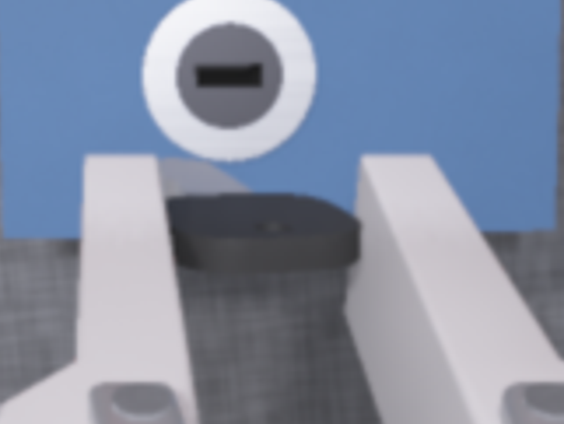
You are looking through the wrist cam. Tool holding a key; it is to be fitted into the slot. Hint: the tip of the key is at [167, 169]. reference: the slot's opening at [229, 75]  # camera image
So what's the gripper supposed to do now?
Swing the key's rear end 13° left and 3° up in the image, pivoting on its leading end. Shift the key 9.1 mm right and 10.9 mm up in the image. Then guide it straight in.

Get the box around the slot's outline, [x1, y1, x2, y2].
[195, 63, 263, 88]

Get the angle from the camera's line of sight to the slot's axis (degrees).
7°

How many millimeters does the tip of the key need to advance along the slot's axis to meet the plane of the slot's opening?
Hard to tell when looking along the axis: probably 5 to 27 mm. A look from the side would help.

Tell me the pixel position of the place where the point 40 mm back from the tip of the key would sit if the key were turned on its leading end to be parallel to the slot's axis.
[185, 225]

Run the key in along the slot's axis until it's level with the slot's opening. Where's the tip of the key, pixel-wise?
[162, 154]

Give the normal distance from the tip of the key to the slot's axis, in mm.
14.2 mm
